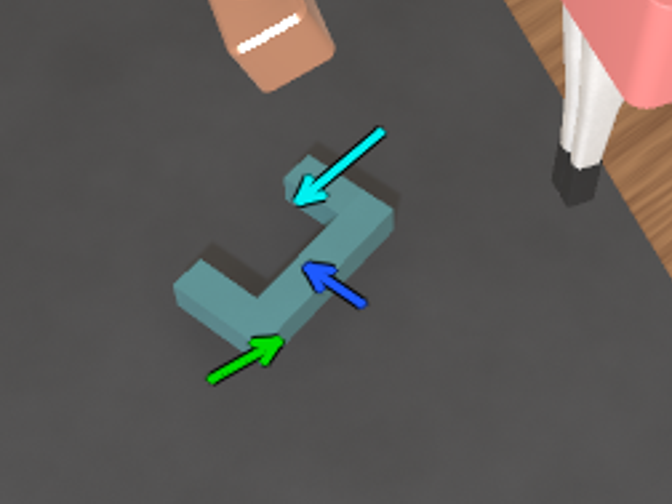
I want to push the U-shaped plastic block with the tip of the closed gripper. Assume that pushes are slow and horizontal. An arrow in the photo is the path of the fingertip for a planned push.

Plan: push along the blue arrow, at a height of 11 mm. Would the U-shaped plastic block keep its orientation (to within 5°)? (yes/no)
yes
